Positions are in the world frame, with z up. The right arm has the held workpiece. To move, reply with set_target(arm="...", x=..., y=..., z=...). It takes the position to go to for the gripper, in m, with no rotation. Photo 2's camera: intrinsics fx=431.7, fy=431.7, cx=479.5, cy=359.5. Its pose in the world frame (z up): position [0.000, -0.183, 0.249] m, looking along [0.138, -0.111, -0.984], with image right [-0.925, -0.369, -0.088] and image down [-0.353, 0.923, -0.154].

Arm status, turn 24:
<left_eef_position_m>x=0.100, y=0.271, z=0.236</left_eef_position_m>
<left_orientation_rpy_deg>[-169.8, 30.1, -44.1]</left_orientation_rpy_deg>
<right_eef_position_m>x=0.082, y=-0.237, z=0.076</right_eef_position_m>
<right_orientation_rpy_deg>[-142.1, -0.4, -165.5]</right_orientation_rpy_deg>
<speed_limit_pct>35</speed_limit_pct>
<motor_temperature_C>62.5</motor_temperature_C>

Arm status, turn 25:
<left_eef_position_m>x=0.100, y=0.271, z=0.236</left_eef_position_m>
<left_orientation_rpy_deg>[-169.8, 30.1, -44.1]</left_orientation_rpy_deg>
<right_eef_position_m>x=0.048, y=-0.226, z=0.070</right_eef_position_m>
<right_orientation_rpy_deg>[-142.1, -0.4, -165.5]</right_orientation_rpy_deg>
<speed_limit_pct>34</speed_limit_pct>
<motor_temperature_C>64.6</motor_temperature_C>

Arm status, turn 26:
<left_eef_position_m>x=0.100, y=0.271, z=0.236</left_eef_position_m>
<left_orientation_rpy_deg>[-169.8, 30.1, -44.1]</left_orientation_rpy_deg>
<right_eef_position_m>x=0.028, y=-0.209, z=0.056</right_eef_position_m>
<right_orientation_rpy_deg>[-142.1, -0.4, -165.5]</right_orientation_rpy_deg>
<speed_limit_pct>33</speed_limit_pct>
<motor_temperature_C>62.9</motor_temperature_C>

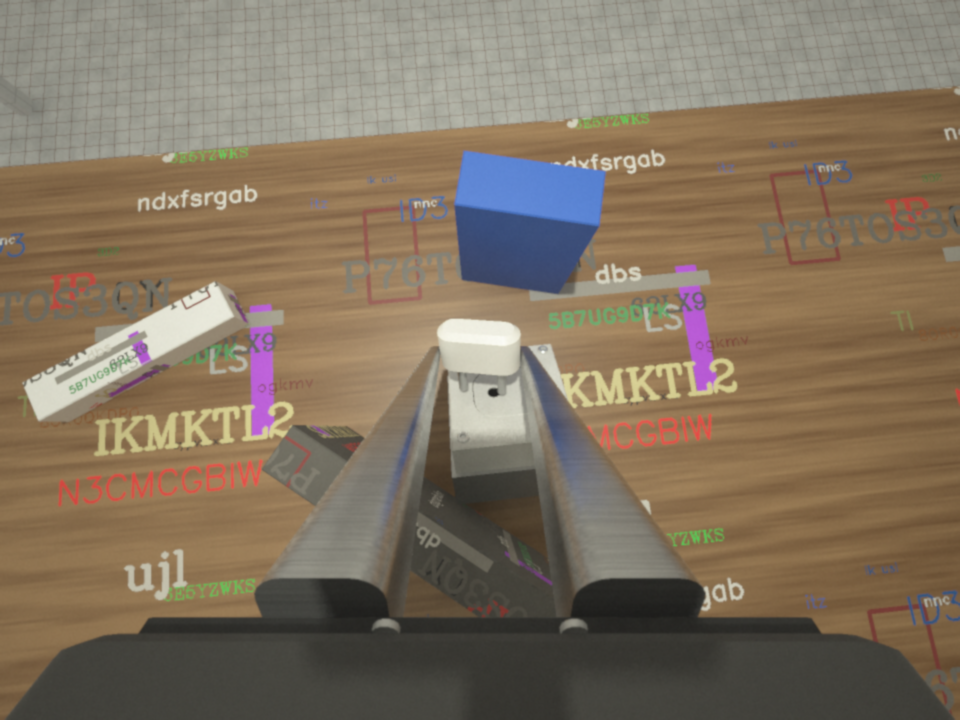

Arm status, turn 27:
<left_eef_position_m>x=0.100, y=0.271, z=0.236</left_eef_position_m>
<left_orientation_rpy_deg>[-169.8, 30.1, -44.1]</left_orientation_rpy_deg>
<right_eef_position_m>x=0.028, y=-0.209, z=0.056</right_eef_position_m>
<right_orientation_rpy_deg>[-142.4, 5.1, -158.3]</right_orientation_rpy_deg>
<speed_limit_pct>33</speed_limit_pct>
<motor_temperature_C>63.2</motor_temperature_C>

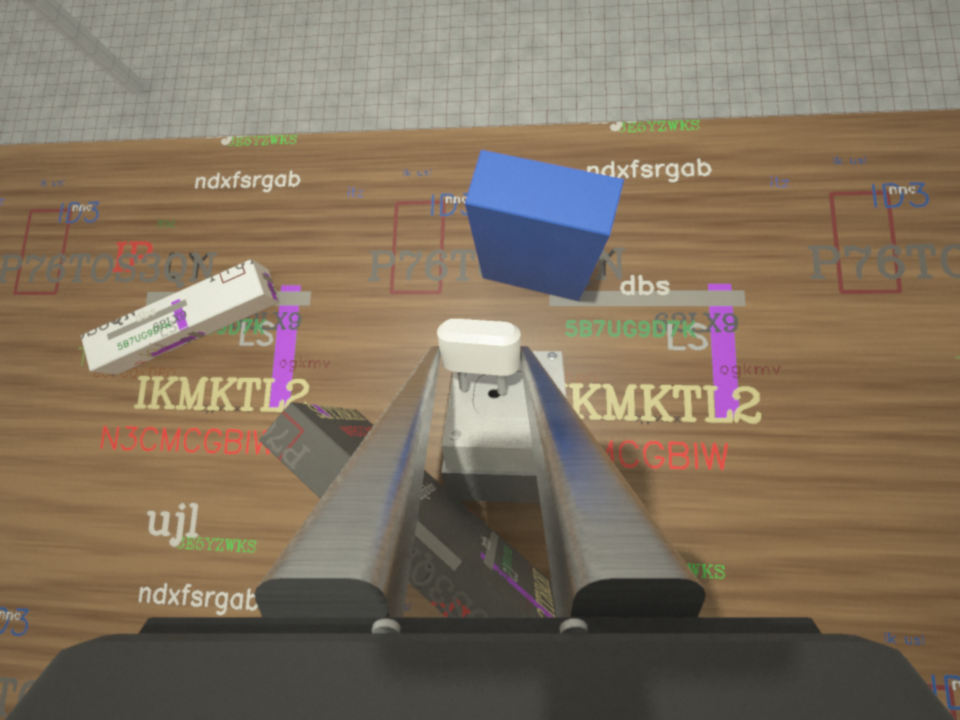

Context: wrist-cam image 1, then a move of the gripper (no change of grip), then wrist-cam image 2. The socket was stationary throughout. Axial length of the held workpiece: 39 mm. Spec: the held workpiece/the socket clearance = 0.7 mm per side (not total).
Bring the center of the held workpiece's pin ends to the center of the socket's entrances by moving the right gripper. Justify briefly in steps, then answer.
Now at x=0.028, y=-0.209, z=0.056
Move by x=-0.014, y=-0.004, z=-0.003
x: 0.028 - 0.014 = 0.014
y: -0.209 - 0.004 = -0.213
z: 0.056 - 0.003 = 0.053
So: set_target(arm="right", x=0.014, y=-0.213, z=0.053)
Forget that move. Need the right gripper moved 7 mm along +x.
set_target(arm="right", x=0.035, y=-0.209, z=0.056)
